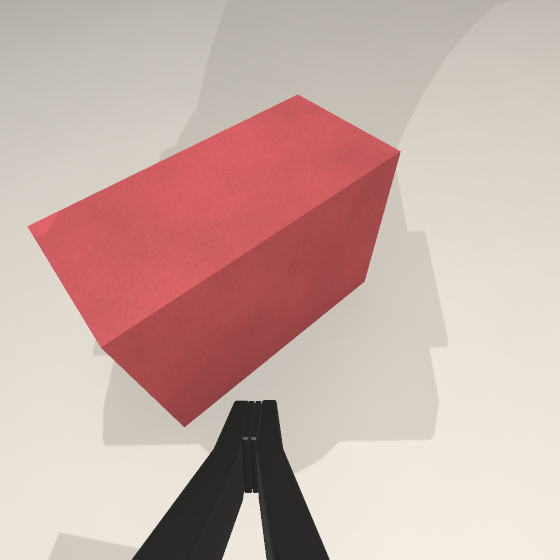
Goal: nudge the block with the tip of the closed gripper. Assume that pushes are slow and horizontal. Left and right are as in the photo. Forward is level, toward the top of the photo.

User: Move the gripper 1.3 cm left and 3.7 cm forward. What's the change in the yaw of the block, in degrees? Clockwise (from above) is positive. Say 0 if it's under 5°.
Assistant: 23
